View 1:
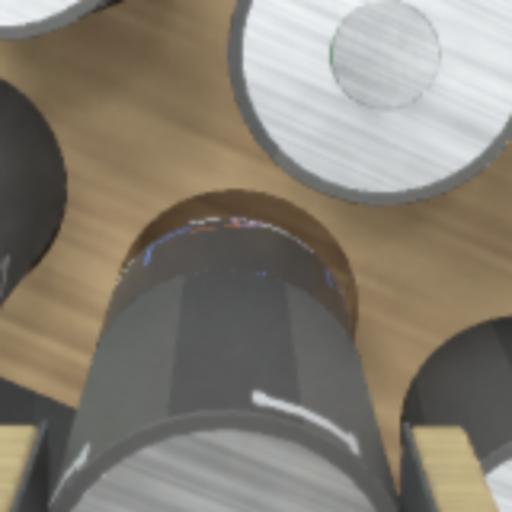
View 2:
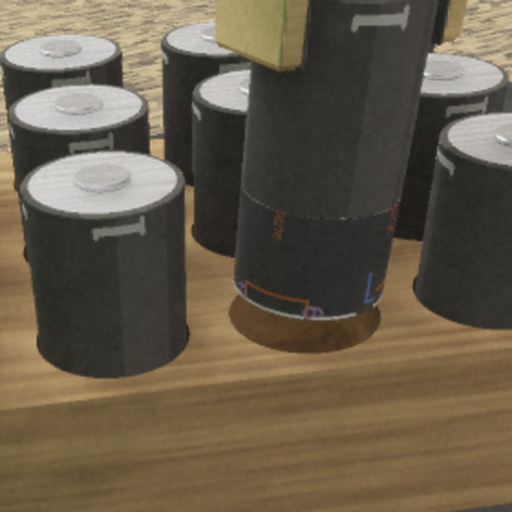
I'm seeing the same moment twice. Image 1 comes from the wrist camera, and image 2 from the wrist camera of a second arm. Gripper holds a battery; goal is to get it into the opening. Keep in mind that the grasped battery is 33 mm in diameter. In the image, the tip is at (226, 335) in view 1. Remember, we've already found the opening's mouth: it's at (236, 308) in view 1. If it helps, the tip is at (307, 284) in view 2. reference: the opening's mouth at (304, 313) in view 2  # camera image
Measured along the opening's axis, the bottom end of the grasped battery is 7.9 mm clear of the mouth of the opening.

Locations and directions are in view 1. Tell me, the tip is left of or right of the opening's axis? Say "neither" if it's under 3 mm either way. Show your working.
Tip at (226, 335), opening at (236, 308)
Gap along the axis ≈ 7.9 mm
Pushed straight in, it lands at (230, 315)
Its miss has a component of 4.3 px left
Scale that way ≈ 7.1 px/mm
Offset = 4.3 / 7.1 = 0.6 mm
Answer: neither
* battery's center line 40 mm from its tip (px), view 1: (225, 475)
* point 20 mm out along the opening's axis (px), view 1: (227, 360)
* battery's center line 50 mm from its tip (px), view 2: (339, 44)
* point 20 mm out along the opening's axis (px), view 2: (310, 231)
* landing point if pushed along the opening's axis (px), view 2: (304, 316)
